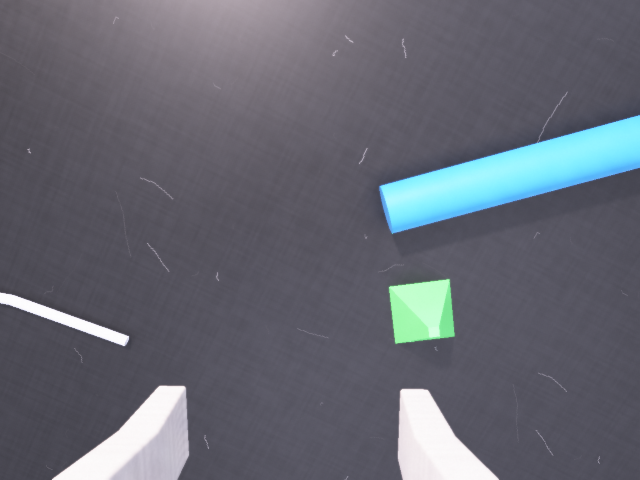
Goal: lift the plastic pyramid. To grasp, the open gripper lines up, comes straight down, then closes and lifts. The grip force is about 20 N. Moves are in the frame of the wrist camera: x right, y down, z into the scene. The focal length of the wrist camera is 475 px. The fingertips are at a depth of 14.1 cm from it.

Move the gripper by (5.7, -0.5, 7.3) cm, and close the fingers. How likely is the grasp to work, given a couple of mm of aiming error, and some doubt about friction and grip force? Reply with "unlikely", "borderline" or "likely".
borderline
